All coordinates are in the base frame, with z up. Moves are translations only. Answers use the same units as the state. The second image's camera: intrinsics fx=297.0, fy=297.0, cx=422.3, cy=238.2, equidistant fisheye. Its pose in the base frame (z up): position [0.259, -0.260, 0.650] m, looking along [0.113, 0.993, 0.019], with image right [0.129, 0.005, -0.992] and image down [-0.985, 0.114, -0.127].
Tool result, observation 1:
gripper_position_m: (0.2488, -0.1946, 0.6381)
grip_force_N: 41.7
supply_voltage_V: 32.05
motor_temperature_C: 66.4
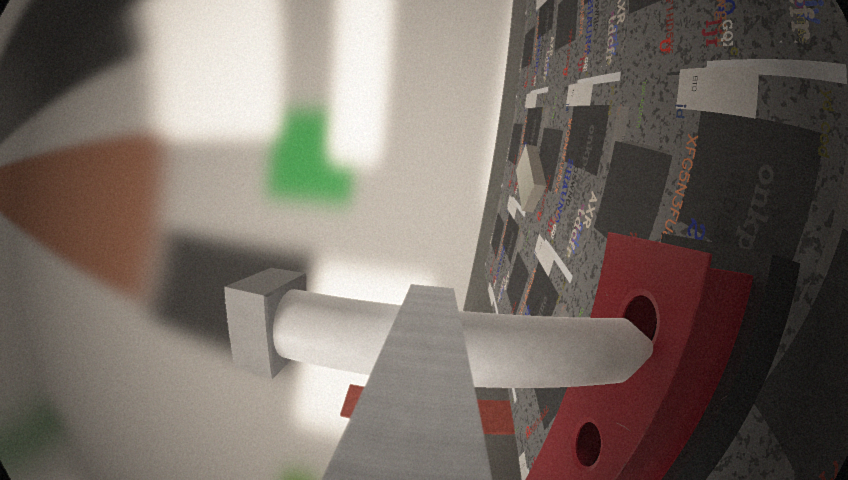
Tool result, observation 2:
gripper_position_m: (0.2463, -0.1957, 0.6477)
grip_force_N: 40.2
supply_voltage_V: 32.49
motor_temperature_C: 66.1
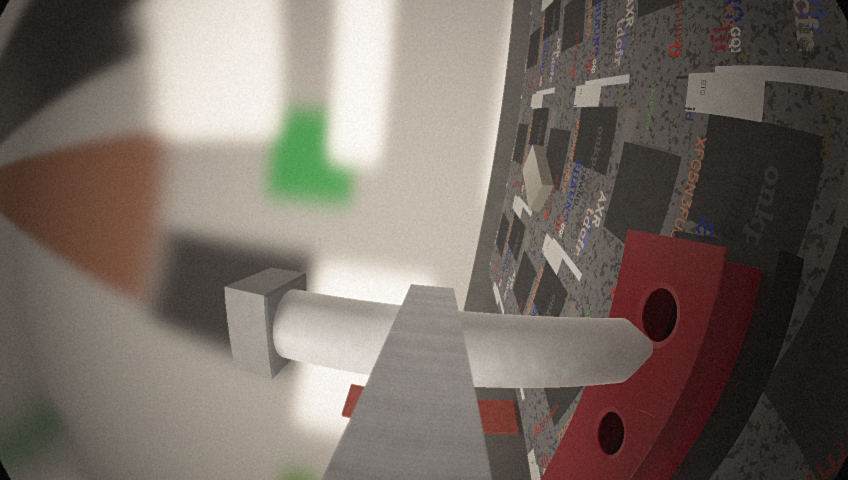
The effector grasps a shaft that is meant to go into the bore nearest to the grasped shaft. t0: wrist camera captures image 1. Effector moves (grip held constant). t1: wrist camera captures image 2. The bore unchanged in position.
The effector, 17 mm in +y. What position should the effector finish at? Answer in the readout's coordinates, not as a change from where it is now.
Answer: (0.2463, -0.1787, 0.6477)
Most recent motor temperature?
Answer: 66.1 C
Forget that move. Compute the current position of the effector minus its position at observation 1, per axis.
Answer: (-0.0025, -0.0011, 0.0096)
